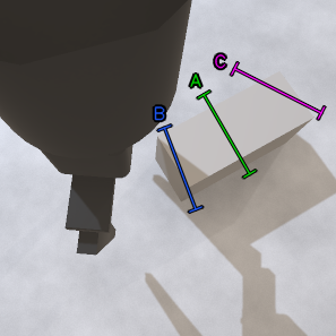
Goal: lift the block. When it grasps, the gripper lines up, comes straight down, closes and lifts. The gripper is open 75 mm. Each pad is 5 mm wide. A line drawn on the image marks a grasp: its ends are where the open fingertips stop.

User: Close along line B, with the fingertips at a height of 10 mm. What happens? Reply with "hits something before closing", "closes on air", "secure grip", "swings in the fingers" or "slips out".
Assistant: secure grip
